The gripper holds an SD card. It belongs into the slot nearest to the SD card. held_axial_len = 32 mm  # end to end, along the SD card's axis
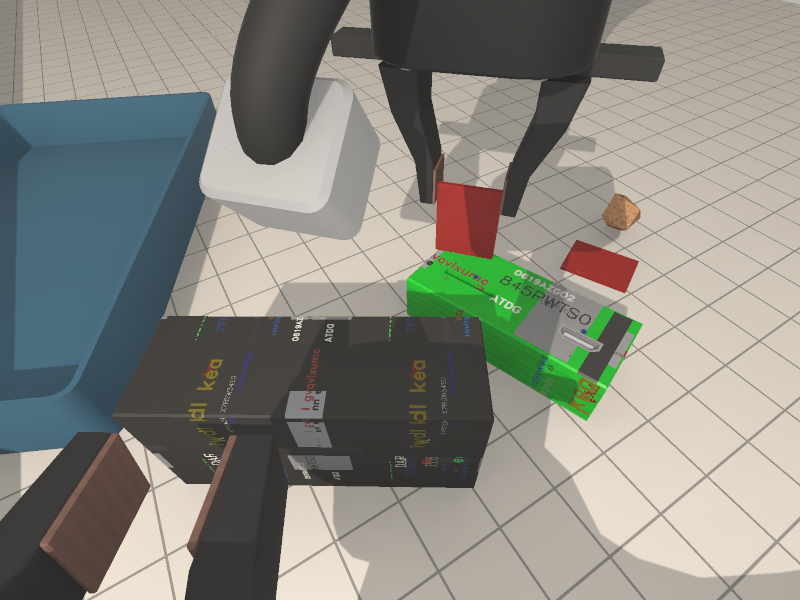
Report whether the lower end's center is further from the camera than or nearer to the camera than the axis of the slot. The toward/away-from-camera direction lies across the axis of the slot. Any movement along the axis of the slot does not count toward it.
further

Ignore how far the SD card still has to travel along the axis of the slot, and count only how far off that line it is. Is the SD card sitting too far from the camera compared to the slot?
Yes

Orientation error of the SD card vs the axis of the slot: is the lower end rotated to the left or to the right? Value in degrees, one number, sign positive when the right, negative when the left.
1

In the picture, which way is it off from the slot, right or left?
left

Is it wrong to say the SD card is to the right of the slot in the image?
Yes

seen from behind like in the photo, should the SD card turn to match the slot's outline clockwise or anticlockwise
clockwise

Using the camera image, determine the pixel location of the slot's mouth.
(470, 283)

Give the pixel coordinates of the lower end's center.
(463, 253)

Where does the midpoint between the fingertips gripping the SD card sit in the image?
(469, 200)

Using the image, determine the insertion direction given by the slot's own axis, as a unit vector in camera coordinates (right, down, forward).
[0.02, 0.67, 0.74]

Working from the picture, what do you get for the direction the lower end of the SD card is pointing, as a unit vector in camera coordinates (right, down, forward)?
[0.03, 0.68, 0.74]

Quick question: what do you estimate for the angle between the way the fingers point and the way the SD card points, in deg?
0°

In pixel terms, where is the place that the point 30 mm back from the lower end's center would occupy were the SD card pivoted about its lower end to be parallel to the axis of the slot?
(470, 191)

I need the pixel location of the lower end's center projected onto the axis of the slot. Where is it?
(472, 268)

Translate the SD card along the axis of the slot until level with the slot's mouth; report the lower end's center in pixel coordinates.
(462, 267)
